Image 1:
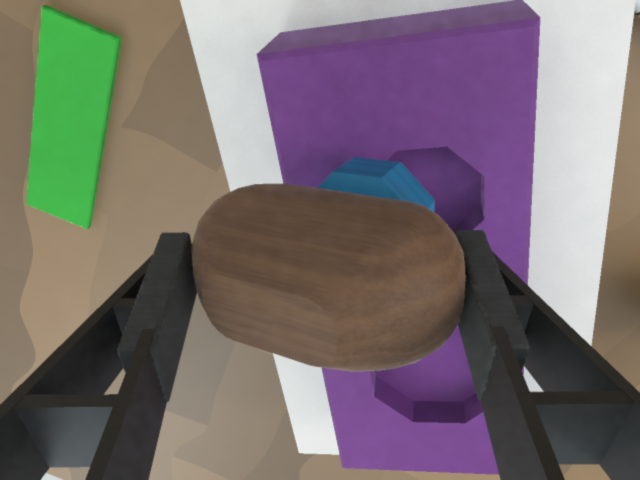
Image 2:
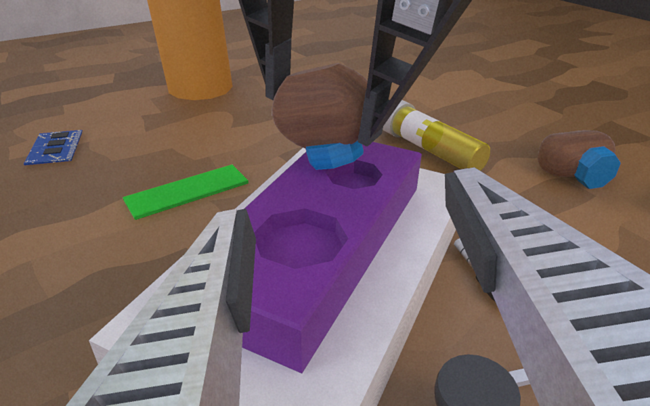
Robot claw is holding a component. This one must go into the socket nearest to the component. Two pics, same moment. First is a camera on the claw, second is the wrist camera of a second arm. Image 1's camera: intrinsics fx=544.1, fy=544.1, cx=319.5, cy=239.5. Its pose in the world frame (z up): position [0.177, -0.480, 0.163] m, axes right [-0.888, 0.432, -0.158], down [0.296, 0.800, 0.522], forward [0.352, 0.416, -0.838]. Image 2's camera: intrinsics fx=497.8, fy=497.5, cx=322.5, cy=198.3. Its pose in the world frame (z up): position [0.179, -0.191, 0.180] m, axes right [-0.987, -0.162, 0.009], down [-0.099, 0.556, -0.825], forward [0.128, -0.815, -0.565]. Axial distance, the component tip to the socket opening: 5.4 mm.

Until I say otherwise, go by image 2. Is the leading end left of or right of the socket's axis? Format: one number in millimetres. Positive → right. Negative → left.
-9.5
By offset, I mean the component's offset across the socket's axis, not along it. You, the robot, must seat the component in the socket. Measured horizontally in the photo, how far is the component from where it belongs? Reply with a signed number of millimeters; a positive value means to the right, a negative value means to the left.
-9.5 mm
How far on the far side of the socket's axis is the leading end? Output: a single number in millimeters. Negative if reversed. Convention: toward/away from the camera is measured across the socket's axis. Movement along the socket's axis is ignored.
4.8
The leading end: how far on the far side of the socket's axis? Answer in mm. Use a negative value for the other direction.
4.8
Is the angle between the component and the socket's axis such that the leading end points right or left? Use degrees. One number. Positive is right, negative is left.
16
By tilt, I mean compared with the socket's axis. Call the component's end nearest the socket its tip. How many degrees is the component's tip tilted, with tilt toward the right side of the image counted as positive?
16°
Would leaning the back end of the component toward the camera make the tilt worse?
No
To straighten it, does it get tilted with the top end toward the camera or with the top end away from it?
Top toward
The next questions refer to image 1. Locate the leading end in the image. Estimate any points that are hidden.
(380, 212)
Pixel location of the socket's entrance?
(424, 202)
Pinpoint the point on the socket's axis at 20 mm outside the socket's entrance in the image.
(425, 244)
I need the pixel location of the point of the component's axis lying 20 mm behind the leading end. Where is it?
(342, 248)
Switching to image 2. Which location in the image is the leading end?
(336, 159)
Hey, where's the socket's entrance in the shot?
(354, 173)
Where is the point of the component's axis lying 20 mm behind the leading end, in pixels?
(327, 124)
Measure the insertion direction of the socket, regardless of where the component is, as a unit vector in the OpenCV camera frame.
[-0.01, 0.83, 0.56]
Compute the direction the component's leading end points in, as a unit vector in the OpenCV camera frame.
[0.26, 0.91, 0.33]
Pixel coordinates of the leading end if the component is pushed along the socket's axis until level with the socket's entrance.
(336, 168)
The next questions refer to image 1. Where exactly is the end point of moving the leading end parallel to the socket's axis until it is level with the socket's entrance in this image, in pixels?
(382, 202)
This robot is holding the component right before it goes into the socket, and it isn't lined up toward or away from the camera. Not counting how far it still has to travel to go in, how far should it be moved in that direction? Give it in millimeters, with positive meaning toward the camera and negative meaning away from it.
+0.7 mm
